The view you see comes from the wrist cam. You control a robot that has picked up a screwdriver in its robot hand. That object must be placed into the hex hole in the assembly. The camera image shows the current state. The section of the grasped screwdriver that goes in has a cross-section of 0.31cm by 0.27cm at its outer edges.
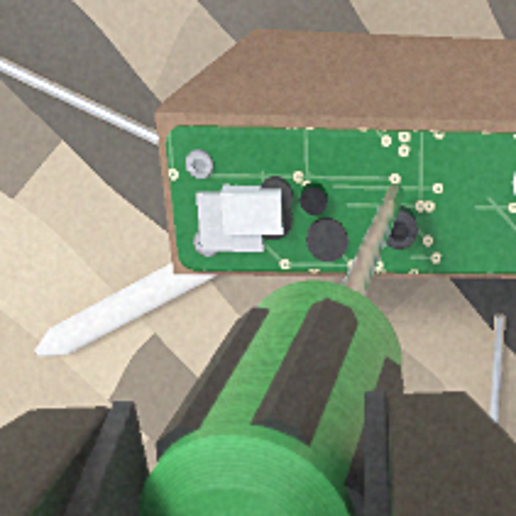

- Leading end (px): (396, 192)
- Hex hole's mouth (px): (399, 231)
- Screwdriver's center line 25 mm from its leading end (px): (375, 240)
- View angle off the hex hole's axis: 15.9 deg
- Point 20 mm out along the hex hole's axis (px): (405, 267)
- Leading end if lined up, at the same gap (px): (401, 245)
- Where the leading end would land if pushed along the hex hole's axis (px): (393, 179)

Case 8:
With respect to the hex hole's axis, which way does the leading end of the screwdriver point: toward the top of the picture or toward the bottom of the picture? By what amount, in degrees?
Up, 0.7 deg

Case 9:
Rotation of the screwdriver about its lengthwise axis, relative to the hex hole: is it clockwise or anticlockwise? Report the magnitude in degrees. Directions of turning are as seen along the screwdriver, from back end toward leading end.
Unclear from this view: somewhere between 5.0 deg clockwise and 27.0 deg anticlockwise. I'd look again from closer, or from another side.

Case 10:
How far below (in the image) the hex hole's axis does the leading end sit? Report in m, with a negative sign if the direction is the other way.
-0.0085

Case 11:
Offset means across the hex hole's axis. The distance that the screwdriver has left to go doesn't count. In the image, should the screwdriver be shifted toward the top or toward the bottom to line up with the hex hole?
Toward the bottom
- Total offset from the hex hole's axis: 0.0085 m
